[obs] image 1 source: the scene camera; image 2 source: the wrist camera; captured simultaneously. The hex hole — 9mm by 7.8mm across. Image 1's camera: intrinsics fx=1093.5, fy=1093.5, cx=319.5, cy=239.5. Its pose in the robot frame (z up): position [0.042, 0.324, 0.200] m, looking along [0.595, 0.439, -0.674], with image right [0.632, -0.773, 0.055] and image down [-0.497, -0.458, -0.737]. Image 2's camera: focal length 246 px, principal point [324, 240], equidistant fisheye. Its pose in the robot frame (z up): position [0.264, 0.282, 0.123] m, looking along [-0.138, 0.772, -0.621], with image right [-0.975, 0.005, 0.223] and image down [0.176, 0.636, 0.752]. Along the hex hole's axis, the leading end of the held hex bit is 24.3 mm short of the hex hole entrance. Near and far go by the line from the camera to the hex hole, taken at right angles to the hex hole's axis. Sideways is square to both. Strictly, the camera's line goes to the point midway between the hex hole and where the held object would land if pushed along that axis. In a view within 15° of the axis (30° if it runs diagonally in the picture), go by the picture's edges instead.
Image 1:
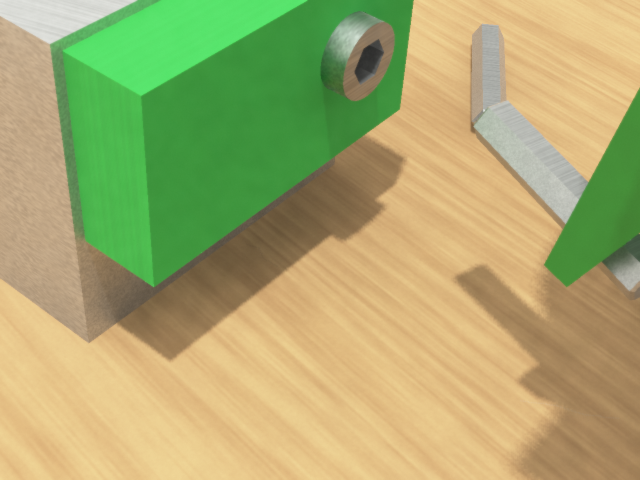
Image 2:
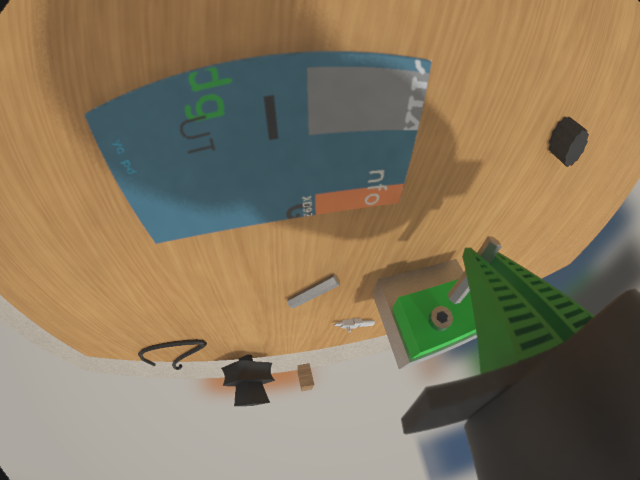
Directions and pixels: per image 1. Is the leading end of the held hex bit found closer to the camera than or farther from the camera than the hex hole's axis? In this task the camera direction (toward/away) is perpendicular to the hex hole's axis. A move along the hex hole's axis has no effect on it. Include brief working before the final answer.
Image 1: tip at [490, 117], hex hole at [369, 62]
Image 2: tip at [453, 298], hex hole at [442, 317]
Let g be the gap along the axis, d the offset away from image 1's camera, and s the offset downward in image 1
s ≈ -0.5 mm
In image 1 it looks 23.1 mm out along the axis: 0.88 g + 0.47 d = 23.1
In image 2 it looks -2.8 mm across the axis (down is positive): -0.86 d - 0.51 s = -2.8
Solving: g = 24.4 mm, d = 3.6 mm
So: farther

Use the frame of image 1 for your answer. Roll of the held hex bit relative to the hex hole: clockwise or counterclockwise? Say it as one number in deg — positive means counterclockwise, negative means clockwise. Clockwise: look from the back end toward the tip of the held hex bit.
0

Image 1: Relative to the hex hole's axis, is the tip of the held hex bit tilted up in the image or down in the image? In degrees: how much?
18° up

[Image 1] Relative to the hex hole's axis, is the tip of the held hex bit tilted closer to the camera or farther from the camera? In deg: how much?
6° farther
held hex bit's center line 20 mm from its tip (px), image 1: [565, 195]
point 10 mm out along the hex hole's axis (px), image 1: [414, 83]
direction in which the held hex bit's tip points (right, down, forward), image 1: [-0.55, -0.70, 0.46]
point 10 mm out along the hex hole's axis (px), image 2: [448, 310]
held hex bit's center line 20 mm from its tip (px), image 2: [473, 272]
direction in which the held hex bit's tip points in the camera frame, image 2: [-0.22, 0.78, 0.58]
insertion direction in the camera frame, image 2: [0.01, 0.64, 0.77]
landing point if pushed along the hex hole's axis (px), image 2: [437, 316]
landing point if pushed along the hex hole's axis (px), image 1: [378, 63]
